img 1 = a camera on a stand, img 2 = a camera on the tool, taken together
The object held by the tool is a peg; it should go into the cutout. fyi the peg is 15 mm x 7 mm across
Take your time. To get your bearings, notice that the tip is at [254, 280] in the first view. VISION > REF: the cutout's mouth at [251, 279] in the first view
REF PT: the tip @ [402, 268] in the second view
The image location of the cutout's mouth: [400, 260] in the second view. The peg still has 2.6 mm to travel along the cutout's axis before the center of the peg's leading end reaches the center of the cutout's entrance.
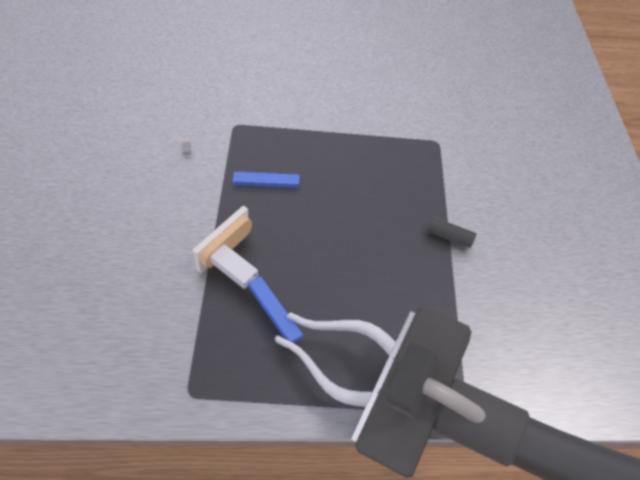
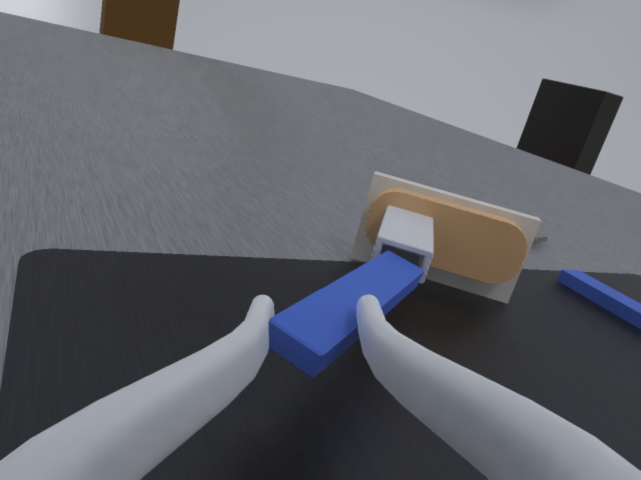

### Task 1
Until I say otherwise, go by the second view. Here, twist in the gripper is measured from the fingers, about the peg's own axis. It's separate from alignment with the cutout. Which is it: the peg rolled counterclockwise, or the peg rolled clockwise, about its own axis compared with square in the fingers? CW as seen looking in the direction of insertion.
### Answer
Clockwise

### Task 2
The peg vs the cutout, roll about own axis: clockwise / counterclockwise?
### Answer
Clockwise

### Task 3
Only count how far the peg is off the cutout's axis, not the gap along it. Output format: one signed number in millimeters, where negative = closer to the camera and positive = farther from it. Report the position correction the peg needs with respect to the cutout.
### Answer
-2

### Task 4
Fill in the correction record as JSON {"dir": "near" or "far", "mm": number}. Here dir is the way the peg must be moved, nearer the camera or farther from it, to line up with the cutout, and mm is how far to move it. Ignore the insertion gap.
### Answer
{"dir": "near", "mm": 2}

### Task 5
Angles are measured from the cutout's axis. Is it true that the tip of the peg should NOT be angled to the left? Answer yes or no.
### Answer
no

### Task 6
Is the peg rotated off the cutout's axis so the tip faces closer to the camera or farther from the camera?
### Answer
Farther

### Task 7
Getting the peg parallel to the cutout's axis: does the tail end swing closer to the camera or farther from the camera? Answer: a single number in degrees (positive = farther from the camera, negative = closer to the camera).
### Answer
4
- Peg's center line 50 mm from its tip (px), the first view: [279, 316]
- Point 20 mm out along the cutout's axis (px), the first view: [265, 290]
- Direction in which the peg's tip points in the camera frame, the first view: [-0.57, -0.70, 0.43]
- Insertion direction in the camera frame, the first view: [-0.77, -0.56, 0.29]
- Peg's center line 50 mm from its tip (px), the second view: [345, 308]
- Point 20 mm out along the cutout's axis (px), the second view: [396, 280]
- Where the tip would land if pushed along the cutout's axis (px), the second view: [402, 265]
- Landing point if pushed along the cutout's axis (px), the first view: [252, 279]

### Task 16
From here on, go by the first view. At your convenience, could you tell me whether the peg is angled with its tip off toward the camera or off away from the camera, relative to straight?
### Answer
Away

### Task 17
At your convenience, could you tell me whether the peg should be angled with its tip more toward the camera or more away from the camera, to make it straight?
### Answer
Toward
